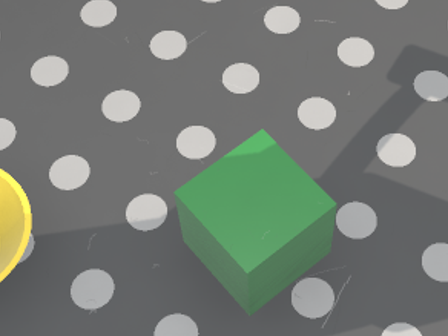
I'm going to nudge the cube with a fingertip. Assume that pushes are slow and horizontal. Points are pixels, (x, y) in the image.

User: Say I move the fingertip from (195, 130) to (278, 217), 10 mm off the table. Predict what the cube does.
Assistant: It slides, and turns clockwise by about 45° (seen from above).
